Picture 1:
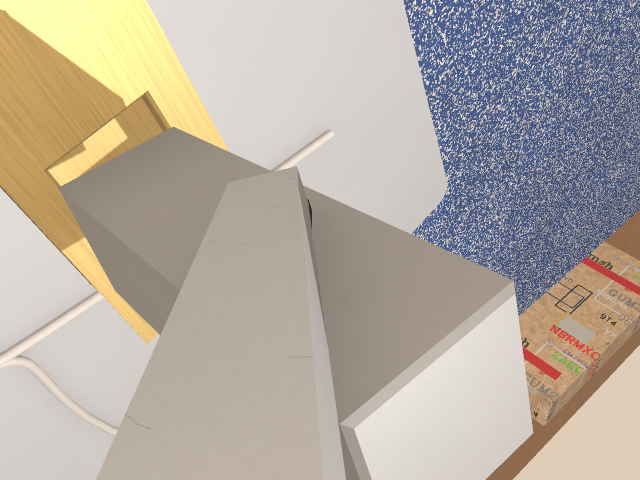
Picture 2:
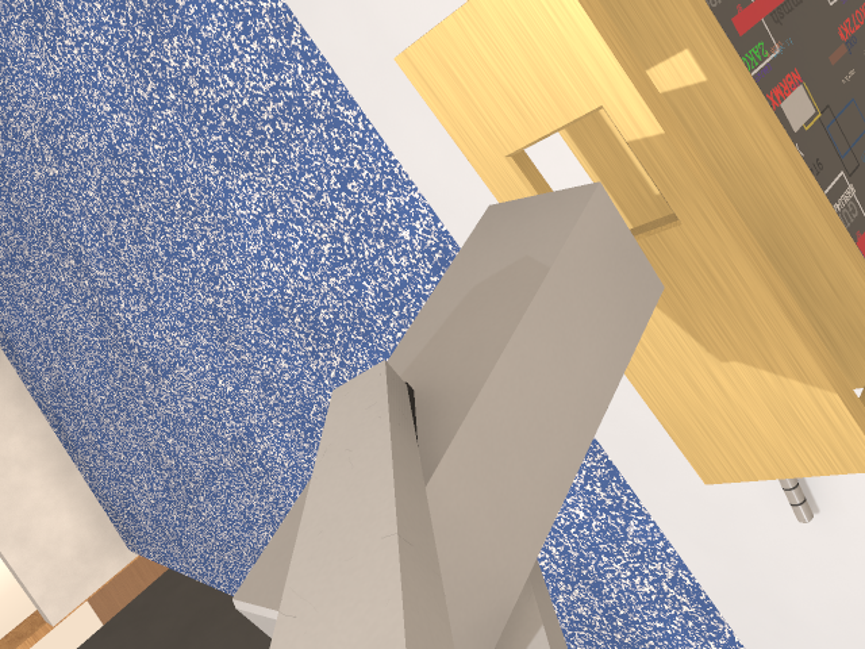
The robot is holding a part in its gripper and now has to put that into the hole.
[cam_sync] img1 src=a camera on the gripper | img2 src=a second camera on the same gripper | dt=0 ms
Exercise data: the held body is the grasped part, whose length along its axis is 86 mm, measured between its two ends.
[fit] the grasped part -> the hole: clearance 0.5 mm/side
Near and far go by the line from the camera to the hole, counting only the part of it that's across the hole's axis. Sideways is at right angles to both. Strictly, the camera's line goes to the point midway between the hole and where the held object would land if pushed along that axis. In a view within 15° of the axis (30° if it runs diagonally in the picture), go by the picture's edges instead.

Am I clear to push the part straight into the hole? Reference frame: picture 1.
Not yet. Tilt the part's back end 2 deg toward the bottom of the picture and 8 deg to the far side, pivoting on its tip. Twist it 11 deg counterclockwise, as seen from its back end. Move the part 4 mm toward the top of the picture and 4 mm to the far side. Then guide it straight in.
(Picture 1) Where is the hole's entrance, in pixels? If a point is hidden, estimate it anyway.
(130, 175)
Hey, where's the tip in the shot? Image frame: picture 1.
(141, 208)
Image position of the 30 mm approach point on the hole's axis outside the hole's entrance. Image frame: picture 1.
(201, 230)
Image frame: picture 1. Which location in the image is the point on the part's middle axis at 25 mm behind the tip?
(199, 249)
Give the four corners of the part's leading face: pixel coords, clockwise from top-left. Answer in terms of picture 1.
(62, 188), (169, 131), (209, 225), (115, 283)
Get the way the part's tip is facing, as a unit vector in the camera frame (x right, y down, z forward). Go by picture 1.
[-0.60, -0.32, 0.74]
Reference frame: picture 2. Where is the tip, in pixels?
(577, 242)
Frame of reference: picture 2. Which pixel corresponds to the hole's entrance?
(589, 189)
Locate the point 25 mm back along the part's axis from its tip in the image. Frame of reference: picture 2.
(521, 341)
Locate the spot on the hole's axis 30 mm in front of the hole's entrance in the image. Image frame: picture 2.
(514, 278)
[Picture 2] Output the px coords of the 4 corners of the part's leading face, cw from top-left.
(496, 204), (600, 182), (660, 281), (557, 293)
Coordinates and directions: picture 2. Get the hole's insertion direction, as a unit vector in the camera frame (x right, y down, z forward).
[0.55, -0.62, 0.56]
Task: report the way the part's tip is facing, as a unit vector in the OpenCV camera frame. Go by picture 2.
[0.46, -0.72, 0.52]
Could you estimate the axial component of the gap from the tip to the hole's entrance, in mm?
16 mm
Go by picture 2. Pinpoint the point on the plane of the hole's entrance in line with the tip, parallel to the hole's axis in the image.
(616, 194)
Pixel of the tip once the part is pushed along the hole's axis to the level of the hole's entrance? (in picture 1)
(106, 179)
